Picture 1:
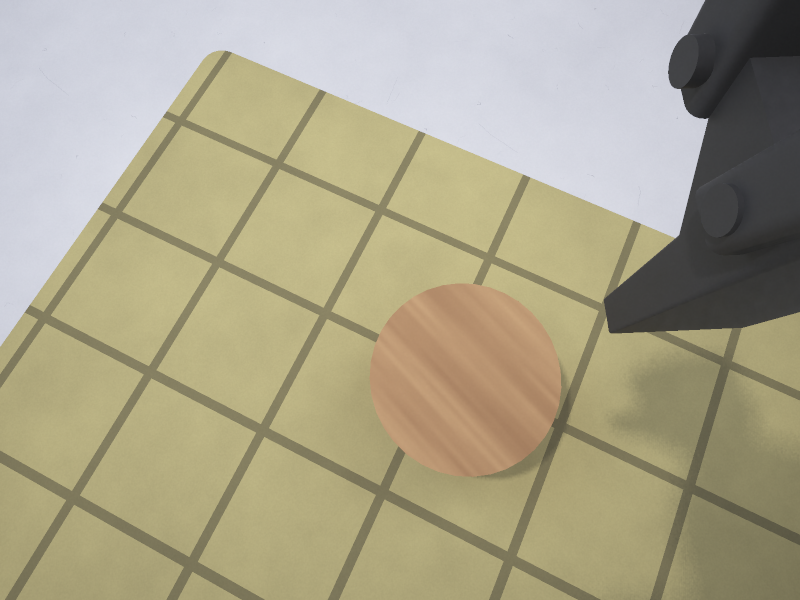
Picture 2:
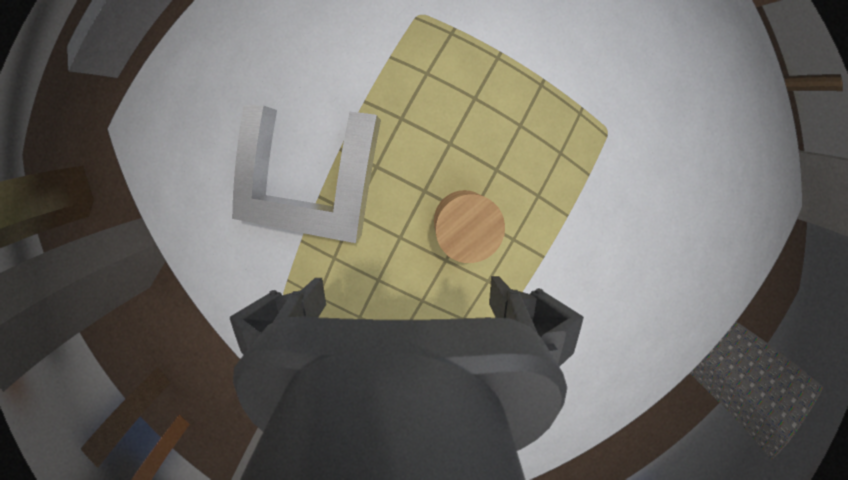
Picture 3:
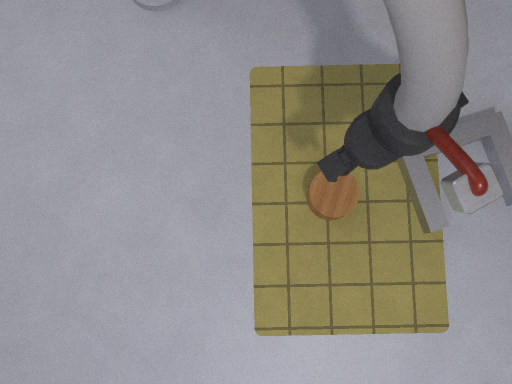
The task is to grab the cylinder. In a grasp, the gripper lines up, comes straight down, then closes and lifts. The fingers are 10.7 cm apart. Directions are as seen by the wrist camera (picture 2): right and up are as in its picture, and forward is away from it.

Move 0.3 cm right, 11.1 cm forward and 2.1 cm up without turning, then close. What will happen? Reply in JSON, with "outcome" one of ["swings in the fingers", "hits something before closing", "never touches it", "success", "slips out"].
{"outcome": "hits something before closing"}
